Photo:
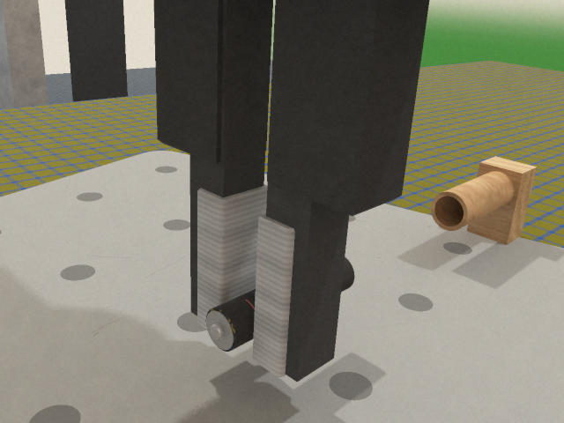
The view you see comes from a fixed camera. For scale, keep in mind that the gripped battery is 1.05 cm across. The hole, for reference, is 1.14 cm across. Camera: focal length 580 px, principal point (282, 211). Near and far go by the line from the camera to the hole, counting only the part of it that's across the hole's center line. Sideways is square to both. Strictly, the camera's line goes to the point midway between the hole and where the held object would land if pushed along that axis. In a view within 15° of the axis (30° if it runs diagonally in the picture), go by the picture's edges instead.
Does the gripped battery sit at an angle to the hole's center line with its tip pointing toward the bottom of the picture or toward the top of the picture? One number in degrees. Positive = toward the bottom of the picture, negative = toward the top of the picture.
0
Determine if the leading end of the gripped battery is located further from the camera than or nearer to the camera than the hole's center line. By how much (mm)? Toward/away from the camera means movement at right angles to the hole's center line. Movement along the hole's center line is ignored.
Nearer, 2.5 mm
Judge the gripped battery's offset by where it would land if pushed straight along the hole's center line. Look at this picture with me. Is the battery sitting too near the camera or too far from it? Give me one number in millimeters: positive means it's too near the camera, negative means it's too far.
+2.5 mm
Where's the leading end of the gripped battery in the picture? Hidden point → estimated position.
(340, 271)
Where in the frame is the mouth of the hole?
(448, 211)
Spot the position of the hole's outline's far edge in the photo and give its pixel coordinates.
(436, 217)
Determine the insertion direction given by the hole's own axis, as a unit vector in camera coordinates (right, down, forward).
[0.69, -0.24, 0.68]
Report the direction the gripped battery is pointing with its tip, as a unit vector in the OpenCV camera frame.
[0.69, -0.24, 0.68]
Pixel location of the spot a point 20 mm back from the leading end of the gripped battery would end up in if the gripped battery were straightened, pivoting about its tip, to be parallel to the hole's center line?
(291, 295)
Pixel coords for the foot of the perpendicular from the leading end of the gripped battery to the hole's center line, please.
(331, 267)
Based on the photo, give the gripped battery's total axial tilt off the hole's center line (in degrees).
0°
